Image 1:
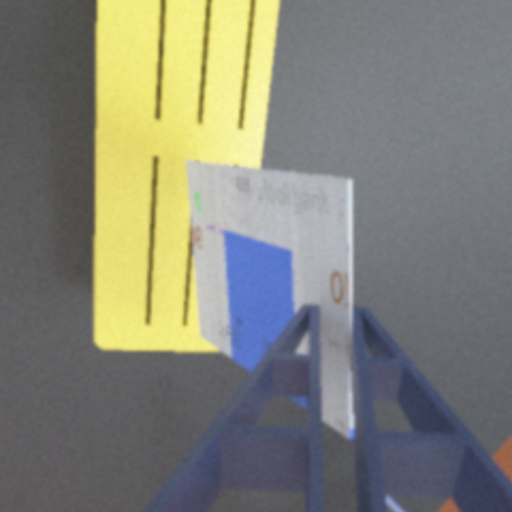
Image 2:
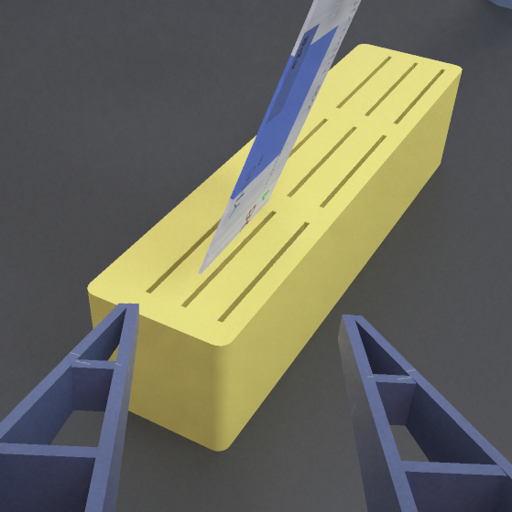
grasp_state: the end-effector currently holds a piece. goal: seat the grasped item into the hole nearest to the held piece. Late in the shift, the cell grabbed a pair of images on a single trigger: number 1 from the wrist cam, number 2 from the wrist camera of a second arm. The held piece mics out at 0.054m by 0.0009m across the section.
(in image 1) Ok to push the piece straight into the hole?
Not yet. Tilt the piece's back end 18 degrees to the left and 7 degrees away from the viewer, pivoting on its tip. Twist it 6 degrees clockwise, as seen from its back end. Shift the piece 1 mm to the left and 1 mm away from the viewer. Then push it straight in.
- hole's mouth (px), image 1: (190, 248)
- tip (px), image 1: (194, 251)
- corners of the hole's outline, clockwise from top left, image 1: (194, 162), (199, 163), (187, 324), (182, 324)
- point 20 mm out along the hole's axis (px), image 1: (196, 271)
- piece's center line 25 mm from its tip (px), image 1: (227, 265)
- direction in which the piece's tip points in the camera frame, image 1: [-0.52, -0.26, 0.82]
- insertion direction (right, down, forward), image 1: [-0.25, -0.46, 0.85]
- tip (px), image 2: (235, 234)
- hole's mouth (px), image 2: (231, 255)
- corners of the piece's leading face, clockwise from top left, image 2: (263, 202), (266, 203), (202, 272), (200, 271)
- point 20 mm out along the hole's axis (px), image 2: (233, 198)
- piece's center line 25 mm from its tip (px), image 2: (267, 163)
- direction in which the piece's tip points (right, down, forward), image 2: [-0.34, 0.70, 0.63]
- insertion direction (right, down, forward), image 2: [-0.01, 0.72, 0.70]
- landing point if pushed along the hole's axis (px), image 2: (235, 253)
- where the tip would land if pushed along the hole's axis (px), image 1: (192, 244)
